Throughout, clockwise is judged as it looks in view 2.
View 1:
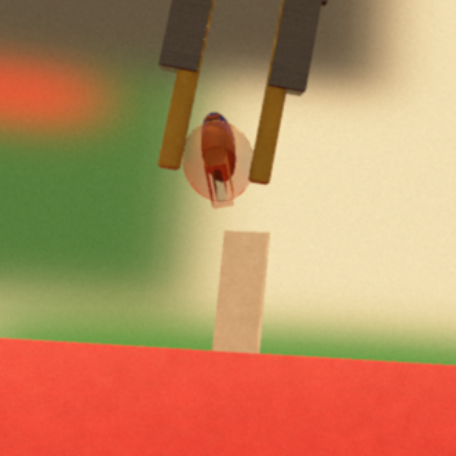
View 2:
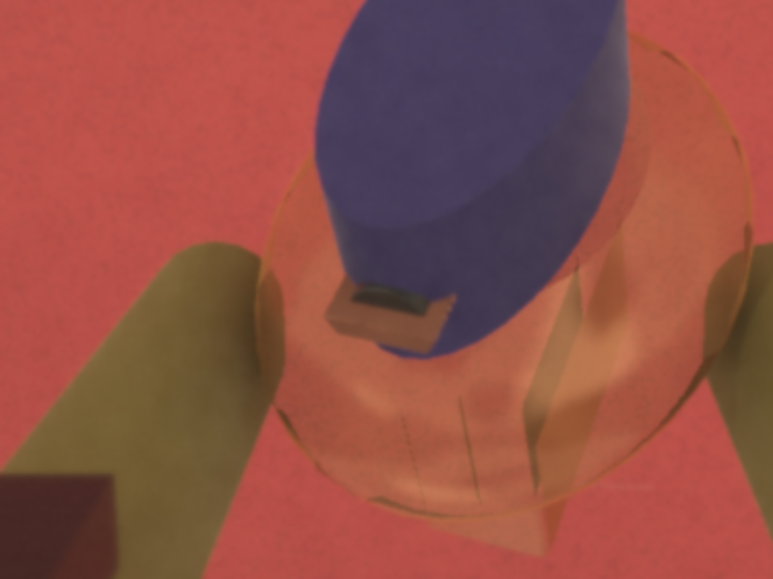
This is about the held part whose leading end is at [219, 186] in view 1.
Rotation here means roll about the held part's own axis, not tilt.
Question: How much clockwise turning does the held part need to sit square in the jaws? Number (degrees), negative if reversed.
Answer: -19

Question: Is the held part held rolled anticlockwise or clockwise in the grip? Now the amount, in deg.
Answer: Clockwise, 19°
